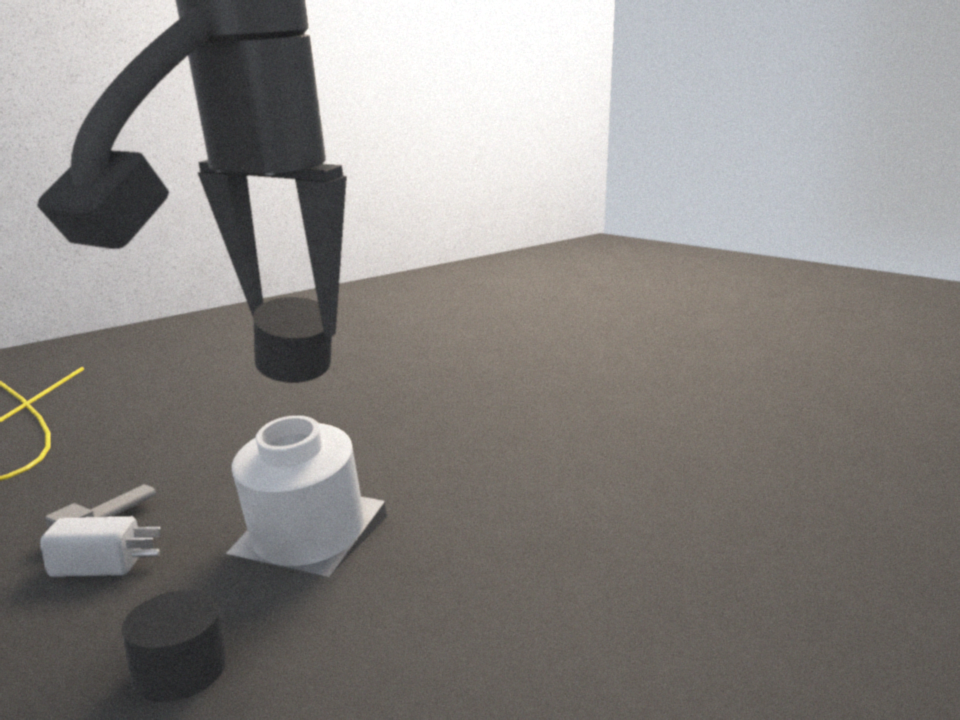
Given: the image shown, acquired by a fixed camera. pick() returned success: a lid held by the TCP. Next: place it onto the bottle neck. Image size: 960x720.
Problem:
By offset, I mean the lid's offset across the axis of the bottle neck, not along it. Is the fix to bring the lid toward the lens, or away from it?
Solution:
Toward the lens, 10.7 mm.

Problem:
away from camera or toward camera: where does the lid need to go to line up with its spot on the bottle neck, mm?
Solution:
toward camera, 10.7 mm

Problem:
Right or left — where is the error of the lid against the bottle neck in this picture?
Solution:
Right

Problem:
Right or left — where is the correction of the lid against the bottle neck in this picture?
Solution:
Left

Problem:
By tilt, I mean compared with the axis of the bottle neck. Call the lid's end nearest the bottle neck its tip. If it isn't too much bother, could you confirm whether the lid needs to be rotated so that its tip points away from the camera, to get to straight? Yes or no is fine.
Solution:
No

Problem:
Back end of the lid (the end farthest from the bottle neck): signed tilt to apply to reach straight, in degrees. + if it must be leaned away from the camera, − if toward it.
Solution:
10°

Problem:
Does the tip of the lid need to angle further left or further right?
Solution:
Further right

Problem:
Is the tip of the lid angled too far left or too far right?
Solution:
Too far left

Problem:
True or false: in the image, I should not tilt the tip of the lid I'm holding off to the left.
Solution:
True
